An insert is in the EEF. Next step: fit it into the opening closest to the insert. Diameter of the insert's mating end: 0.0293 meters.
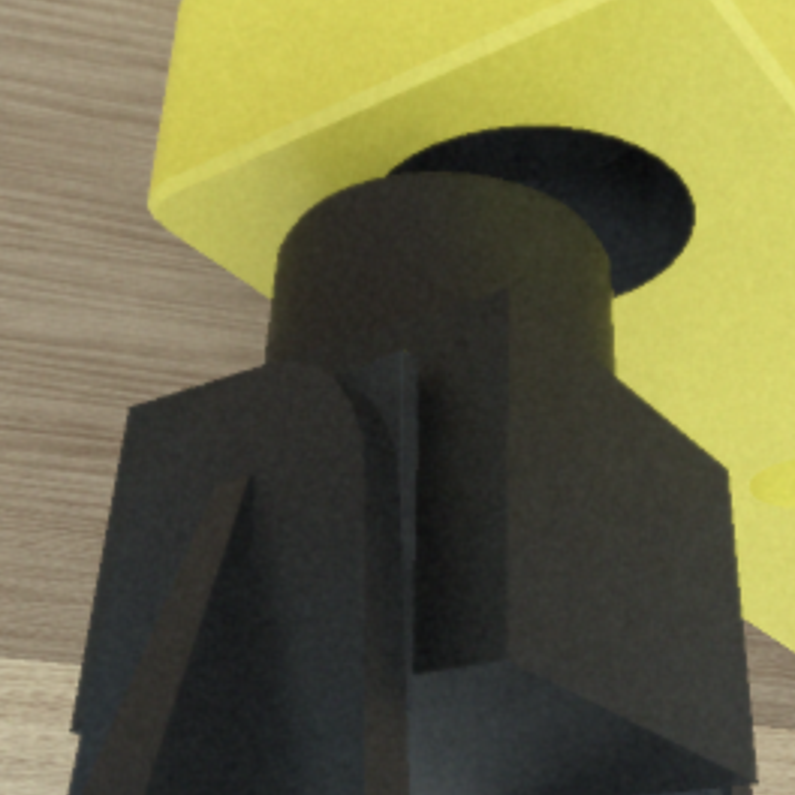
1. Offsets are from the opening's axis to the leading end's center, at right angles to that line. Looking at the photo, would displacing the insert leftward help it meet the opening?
No
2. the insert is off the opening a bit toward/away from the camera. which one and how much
toward, 4.0 mm
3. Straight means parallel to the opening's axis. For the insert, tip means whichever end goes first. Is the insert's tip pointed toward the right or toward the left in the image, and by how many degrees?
Toward the right, 1.7°
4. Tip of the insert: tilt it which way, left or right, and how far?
1.7° to the left
